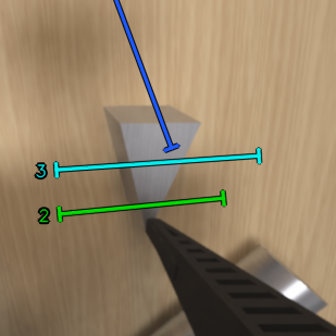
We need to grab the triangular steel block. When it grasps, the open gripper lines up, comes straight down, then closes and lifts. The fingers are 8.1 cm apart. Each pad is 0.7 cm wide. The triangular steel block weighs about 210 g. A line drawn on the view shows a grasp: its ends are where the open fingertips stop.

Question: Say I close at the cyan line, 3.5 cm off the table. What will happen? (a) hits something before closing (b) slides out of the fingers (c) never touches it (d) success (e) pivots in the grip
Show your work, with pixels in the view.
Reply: Open fingertips: [56, 169] and [259, 155]
Way in: clear.
Between the pads: nothing. They close 0.2 cm short of it.
Answer: c
